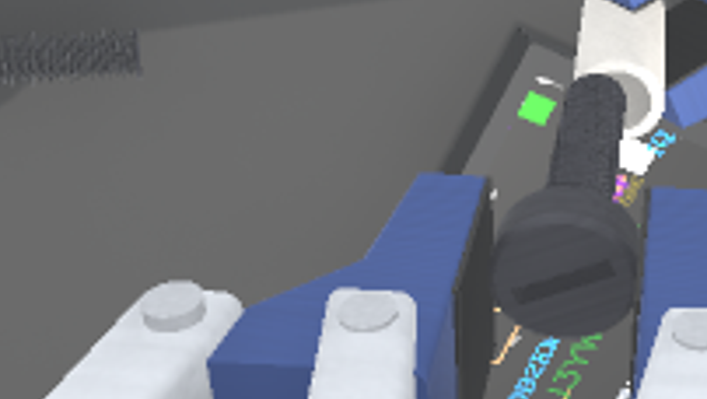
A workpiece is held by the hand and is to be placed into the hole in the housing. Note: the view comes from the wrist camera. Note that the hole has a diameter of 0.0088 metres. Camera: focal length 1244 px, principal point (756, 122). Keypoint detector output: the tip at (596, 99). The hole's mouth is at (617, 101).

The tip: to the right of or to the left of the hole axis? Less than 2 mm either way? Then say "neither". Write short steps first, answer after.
Tip at (596, 99), hole at (617, 101)
Gap along the axis ≈ 0.4 mm
Pushed straight in, it lands at (596, 98)
Its miss has a component of 21.3 px left
Scale that way ≈ 7.86 px/mm
Offset = 21.3 / 7.86 = 2.7 mm
=> left
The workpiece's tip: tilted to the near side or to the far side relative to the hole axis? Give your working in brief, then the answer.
If it were straight, the workpiece would be seen about 30° from end-on
It's seen about 27° from end-on
Its rear end leans 30 - 27 = 3° to the near side, so its tip points to the far side
=> far side
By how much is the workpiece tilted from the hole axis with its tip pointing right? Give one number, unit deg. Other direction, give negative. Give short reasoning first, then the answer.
Tip at (596, 99)
30 mm back along its center line: (573, 224)
If it were straight, that would be at (582, 240)
The difference has a component of 9.5 px left
At about 9.46 px/mm, that's 9.5 / 9.46 = 1.0 mm
Its rear end leans asin(1.0 / 30) = 2° that way, so its tip points right
=> 2
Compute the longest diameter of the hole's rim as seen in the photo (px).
69 px
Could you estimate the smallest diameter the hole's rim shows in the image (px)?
59 px
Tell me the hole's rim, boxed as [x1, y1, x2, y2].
[583, 71, 652, 130]
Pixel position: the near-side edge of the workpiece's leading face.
(598, 72)
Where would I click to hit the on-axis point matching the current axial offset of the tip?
(617, 103)
